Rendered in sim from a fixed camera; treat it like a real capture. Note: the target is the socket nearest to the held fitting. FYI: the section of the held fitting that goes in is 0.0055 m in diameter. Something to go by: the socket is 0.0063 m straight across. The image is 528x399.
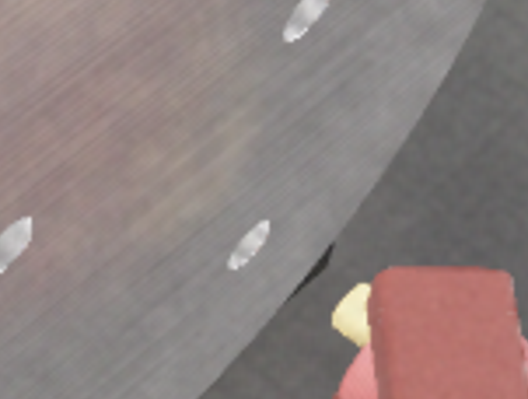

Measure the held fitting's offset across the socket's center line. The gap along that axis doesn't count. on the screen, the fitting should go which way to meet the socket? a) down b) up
a
